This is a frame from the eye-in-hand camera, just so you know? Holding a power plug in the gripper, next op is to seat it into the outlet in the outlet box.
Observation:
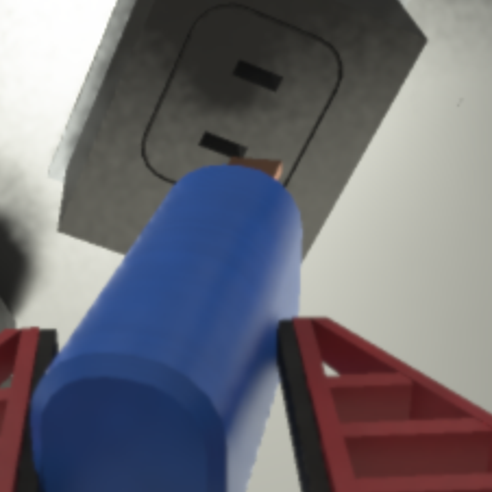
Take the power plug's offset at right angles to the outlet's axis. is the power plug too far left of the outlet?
yes

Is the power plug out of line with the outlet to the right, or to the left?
left

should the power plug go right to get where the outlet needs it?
yes

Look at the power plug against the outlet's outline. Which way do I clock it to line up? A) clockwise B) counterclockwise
A

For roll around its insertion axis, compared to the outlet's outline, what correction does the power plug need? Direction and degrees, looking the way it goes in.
Clockwise 25°

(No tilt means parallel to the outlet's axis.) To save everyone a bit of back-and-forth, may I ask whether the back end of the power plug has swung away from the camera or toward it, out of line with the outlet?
Toward

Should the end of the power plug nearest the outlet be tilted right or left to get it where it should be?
left

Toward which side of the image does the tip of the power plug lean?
Right
